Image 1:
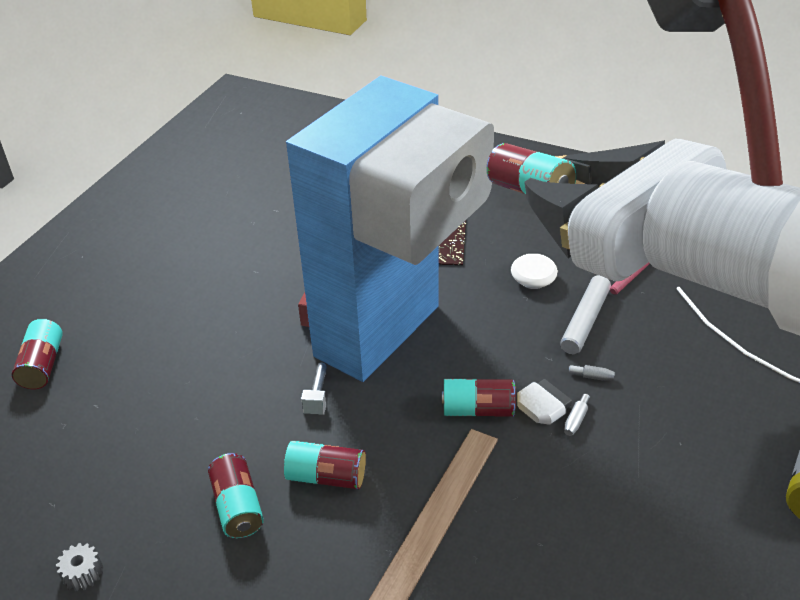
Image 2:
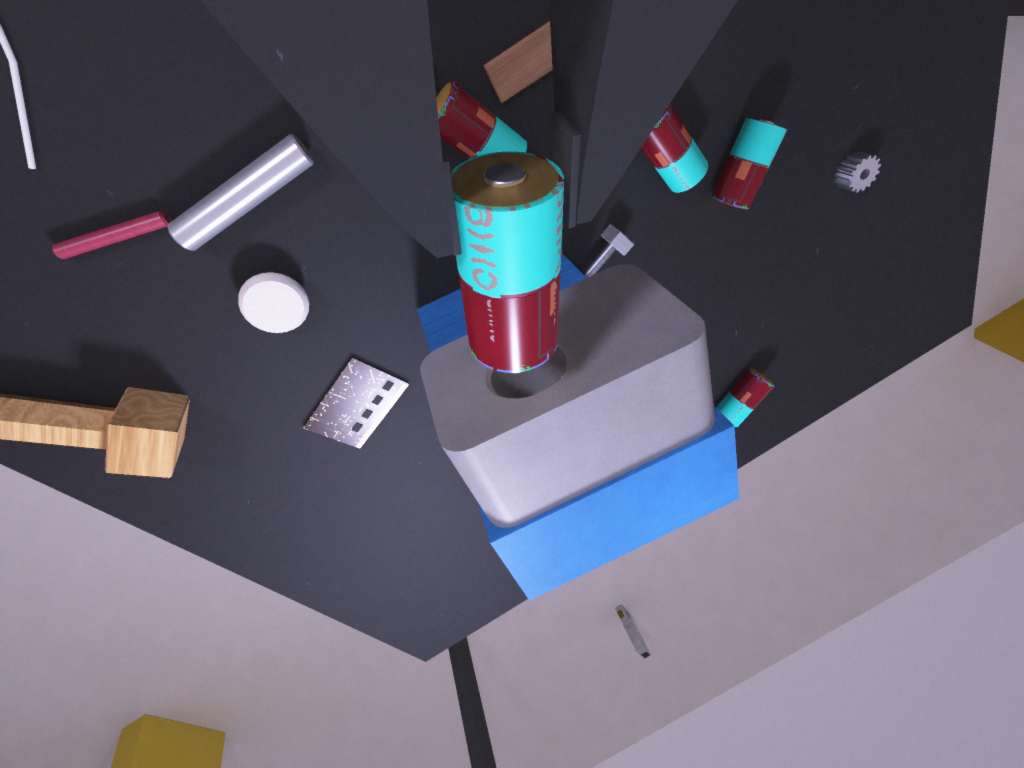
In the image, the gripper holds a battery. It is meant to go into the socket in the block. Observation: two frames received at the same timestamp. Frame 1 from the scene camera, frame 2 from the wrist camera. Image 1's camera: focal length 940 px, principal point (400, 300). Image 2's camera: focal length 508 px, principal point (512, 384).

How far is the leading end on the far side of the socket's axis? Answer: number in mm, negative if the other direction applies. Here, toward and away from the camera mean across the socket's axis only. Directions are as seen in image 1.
-10.4
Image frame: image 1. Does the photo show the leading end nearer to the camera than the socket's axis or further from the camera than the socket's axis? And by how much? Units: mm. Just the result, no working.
Nearer, 10.4 mm
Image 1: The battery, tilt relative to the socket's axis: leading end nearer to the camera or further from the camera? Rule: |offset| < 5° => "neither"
Further
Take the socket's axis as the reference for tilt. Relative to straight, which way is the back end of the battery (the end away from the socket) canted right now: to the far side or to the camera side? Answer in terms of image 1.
Camera side
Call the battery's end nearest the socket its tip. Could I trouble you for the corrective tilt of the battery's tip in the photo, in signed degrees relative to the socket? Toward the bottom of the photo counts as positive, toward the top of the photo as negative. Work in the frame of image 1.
-2°
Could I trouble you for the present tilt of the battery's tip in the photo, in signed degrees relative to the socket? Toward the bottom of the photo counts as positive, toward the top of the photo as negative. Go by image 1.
+2°
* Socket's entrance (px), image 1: (462, 178)
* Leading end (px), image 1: (500, 163)
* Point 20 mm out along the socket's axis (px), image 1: (489, 188)
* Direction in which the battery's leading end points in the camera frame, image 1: [-0.64, -0.32, 0.70]
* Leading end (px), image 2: (513, 340)
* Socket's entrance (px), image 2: (526, 366)
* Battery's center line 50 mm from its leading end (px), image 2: (504, 177)
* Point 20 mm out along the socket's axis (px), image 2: (508, 322)
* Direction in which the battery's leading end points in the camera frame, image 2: [0.04, 0.65, 0.76]
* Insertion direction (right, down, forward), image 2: [0.32, 0.71, 0.63]
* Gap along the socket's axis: 26.2 mm
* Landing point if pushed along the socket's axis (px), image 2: (539, 401)
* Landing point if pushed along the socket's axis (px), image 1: (465, 151)
